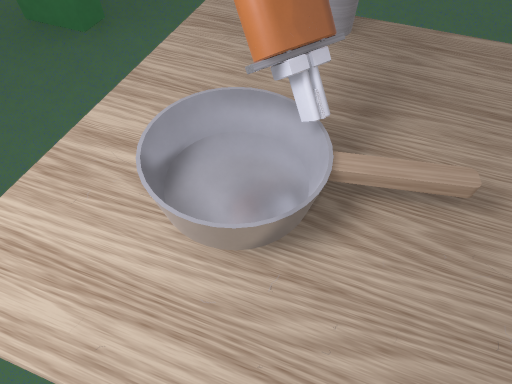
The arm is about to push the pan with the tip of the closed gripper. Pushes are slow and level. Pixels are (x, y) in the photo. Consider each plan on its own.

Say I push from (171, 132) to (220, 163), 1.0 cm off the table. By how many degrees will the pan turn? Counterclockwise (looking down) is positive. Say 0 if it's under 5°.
0

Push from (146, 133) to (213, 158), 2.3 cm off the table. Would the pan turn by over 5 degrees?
No

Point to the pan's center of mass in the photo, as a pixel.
(244, 172)
